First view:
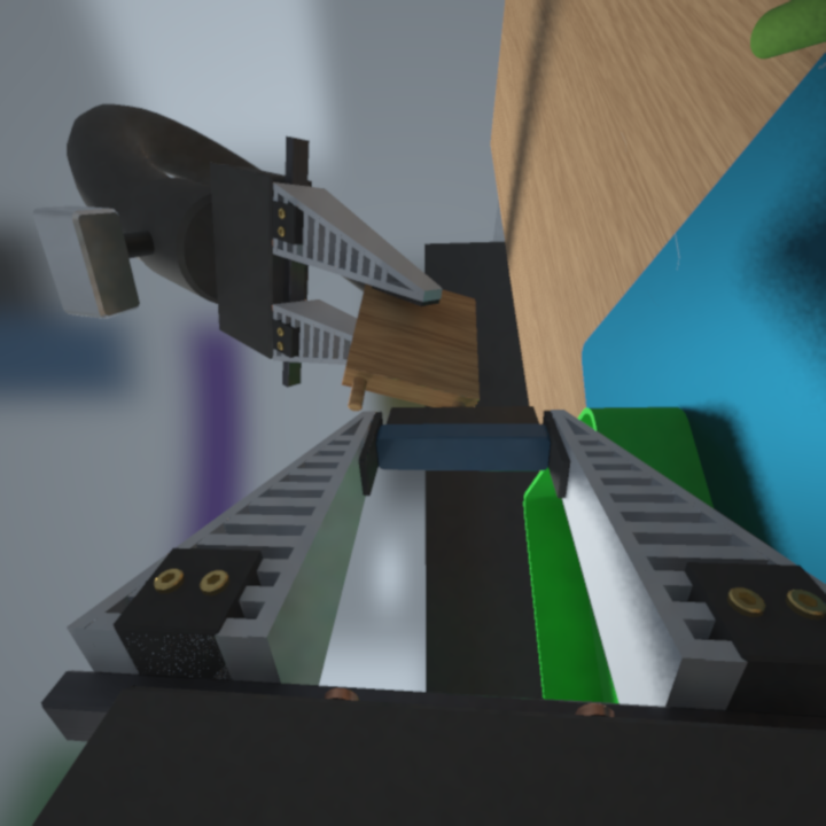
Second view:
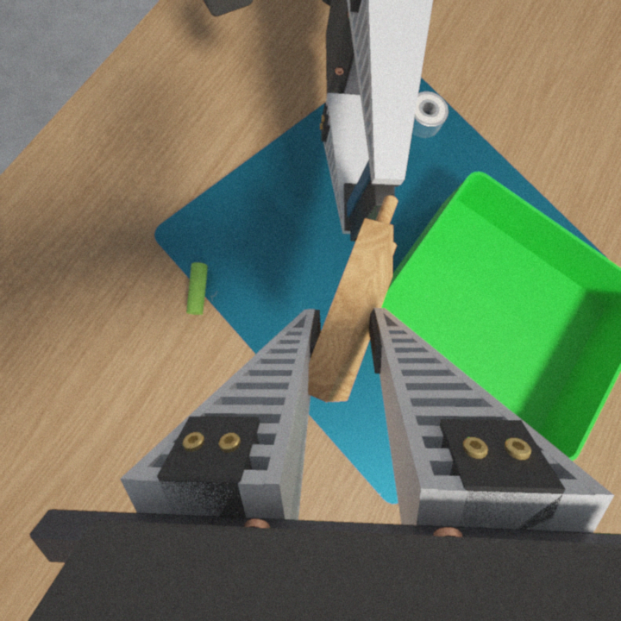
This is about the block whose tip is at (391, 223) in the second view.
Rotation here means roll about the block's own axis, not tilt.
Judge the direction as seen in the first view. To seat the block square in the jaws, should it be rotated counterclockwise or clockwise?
Counterclockwise
